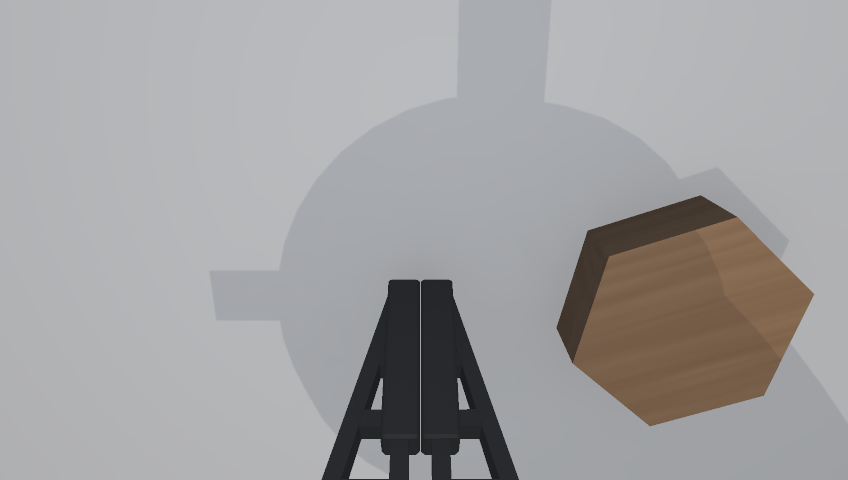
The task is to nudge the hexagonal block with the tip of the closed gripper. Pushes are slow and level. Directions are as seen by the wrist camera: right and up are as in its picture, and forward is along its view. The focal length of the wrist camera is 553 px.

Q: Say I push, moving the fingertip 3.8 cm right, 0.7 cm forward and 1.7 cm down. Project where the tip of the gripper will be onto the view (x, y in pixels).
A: (583, 362)

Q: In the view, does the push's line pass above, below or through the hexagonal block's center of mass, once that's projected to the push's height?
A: Below it

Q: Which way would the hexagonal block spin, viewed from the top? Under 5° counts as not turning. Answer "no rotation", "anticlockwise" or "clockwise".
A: anticlockwise

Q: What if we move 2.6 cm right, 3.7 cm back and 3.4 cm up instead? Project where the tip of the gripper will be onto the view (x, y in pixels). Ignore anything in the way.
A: (591, 87)
